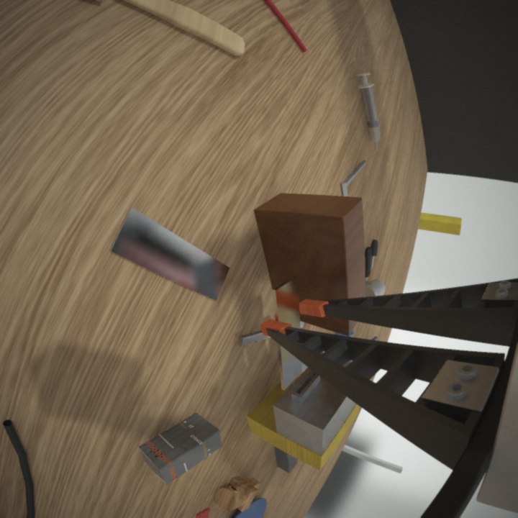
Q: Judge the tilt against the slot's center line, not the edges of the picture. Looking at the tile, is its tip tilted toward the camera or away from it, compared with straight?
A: toward

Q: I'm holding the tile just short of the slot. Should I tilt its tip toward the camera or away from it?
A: Away from the camera.

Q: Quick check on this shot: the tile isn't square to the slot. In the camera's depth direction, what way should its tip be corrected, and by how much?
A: Away from the camera, 4°

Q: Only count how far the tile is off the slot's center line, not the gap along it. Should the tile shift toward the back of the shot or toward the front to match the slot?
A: Toward the back

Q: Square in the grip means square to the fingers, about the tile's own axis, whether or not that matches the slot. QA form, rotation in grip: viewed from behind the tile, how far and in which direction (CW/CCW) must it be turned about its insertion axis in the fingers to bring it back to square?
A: 14° CW

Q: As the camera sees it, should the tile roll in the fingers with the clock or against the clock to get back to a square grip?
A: with the clock

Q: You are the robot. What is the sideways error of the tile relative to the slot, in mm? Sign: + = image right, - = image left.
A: -9.9 mm

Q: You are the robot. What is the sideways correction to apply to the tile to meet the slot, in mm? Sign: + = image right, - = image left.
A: +9.9 mm
